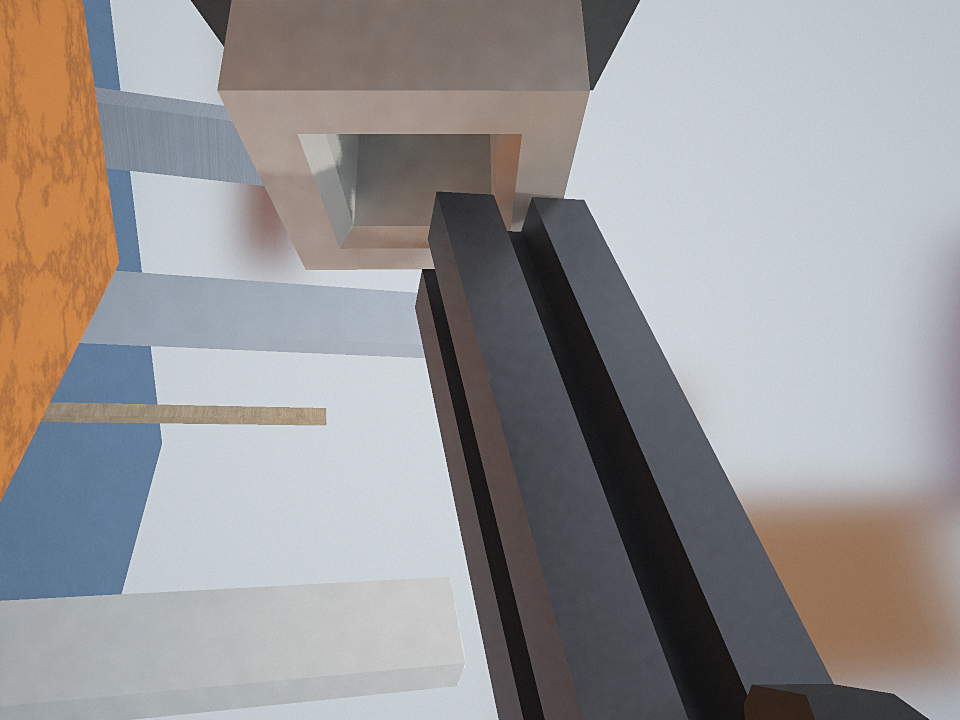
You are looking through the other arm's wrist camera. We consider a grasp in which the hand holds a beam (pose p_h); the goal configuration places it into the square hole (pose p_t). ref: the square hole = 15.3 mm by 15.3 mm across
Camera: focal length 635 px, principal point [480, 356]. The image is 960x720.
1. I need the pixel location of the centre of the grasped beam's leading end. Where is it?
[495, 256]

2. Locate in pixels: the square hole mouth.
[418, 199]

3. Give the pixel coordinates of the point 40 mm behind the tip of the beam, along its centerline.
[632, 659]

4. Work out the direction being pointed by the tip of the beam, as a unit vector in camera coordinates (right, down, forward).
[-0.21, -0.75, 0.62]

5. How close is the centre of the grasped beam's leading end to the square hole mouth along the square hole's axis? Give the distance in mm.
3.6 mm

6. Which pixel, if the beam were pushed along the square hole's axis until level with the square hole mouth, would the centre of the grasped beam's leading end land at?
[494, 226]

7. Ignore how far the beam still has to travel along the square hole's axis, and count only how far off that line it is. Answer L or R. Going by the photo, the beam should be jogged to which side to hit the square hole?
L

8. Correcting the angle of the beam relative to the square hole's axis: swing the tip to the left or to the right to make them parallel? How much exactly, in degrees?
Right, 10°

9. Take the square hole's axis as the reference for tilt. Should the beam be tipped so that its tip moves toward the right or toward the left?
Its tip should move toward the right.

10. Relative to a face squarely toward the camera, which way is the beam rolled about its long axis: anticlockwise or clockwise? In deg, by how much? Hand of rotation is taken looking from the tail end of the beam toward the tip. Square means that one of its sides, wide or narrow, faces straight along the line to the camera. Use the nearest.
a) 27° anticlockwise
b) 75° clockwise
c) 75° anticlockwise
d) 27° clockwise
d

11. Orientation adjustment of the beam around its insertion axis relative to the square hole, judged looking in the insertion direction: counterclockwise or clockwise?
counterclockwise

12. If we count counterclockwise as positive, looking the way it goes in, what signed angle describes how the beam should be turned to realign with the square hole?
13°

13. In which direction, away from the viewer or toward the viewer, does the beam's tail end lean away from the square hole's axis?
Toward

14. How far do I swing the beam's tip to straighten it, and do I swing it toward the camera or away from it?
19°, toward the camera

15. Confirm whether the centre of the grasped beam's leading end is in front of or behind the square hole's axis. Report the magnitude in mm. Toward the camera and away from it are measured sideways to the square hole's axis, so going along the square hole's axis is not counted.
Behind, 5.0 mm

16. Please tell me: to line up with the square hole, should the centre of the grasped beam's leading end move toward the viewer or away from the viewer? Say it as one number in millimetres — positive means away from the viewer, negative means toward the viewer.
-5.0

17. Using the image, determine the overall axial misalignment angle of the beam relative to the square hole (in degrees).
22°
